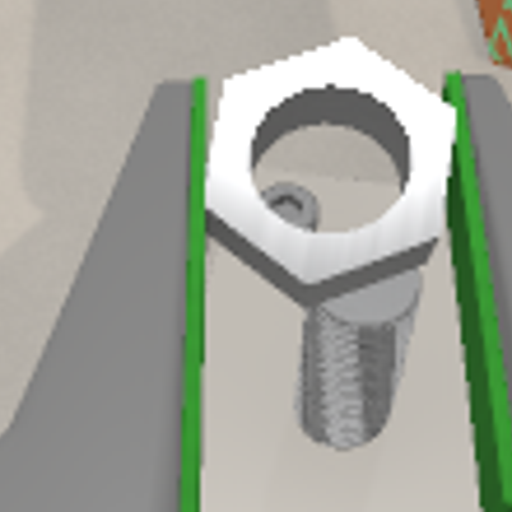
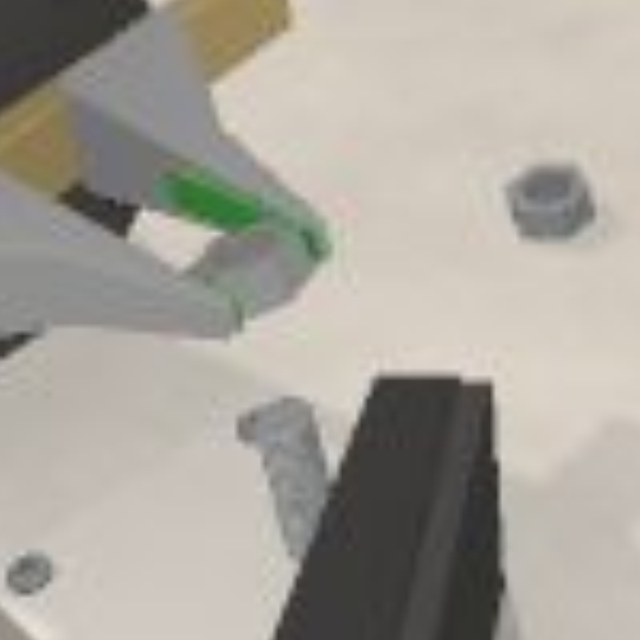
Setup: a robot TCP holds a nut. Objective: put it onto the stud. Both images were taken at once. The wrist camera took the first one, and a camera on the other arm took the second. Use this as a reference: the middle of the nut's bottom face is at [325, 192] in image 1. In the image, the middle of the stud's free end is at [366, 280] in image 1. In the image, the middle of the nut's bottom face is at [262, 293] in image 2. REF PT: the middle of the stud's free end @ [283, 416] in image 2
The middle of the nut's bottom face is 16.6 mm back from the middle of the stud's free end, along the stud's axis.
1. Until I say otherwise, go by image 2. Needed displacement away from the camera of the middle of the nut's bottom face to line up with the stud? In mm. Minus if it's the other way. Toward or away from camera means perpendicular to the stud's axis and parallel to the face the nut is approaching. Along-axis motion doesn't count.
-5
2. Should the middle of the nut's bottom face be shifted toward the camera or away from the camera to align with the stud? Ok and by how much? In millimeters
toward, 5 mm
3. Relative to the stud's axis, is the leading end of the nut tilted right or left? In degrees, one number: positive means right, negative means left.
8
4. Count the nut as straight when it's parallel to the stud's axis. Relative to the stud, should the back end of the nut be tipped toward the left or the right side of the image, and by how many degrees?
Toward the right side, 8 degrees
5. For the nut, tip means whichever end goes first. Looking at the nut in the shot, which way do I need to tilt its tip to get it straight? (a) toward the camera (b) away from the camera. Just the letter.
b
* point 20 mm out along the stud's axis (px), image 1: [393, 118]
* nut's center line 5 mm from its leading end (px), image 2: [247, 260]
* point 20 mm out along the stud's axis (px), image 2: [251, 297]
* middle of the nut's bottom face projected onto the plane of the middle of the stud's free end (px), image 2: [287, 391]
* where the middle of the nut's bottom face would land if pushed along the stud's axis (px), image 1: [310, 318]
